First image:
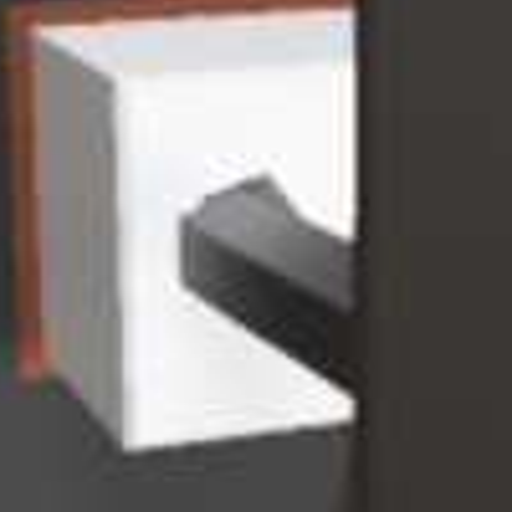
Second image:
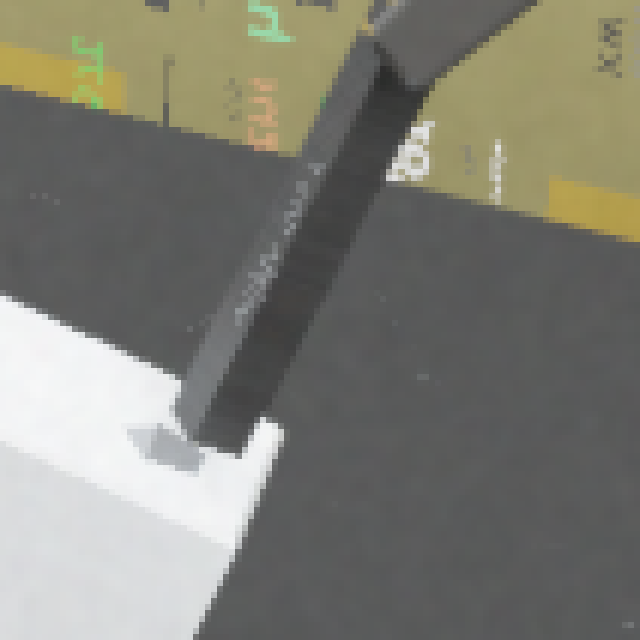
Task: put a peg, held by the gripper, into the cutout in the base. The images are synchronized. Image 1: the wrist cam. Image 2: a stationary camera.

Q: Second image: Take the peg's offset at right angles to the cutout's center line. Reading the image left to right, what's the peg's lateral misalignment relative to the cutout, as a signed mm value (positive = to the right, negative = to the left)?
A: +4.2 mm

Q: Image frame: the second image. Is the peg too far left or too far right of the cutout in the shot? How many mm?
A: Right, 4.2 mm

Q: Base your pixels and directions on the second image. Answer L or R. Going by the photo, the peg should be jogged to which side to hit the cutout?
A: L

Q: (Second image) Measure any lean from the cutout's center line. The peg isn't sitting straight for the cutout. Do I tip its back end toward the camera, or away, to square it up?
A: Away

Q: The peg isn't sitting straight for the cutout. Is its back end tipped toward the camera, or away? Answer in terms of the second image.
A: Toward
